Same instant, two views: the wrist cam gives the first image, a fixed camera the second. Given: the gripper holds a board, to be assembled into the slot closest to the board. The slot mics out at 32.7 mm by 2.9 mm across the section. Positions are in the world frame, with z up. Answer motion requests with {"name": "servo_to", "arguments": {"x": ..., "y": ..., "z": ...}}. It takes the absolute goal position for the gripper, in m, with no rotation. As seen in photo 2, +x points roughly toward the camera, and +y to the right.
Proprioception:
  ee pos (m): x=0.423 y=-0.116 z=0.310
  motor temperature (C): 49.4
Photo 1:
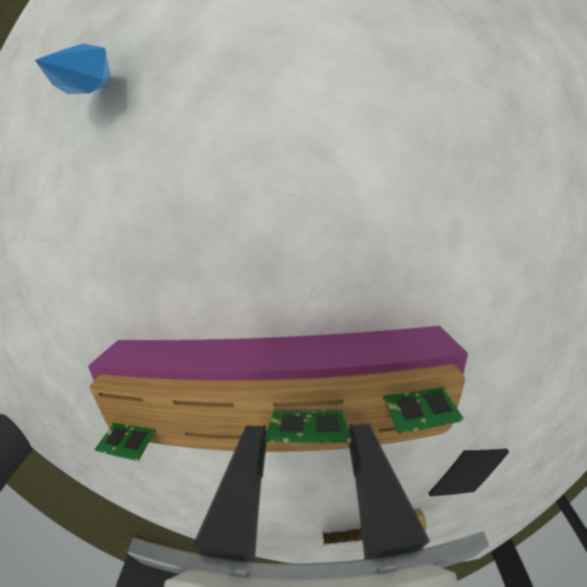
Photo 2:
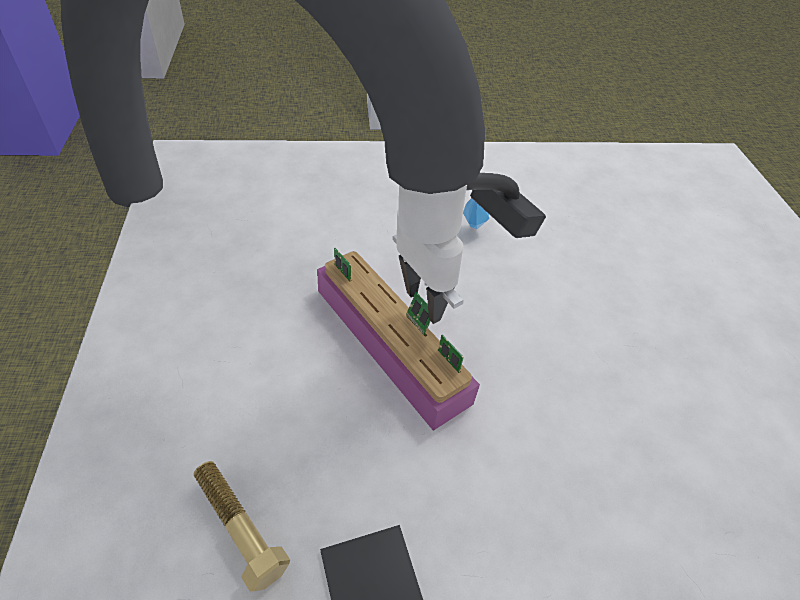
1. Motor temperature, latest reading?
49.4 C

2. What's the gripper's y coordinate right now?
-0.116
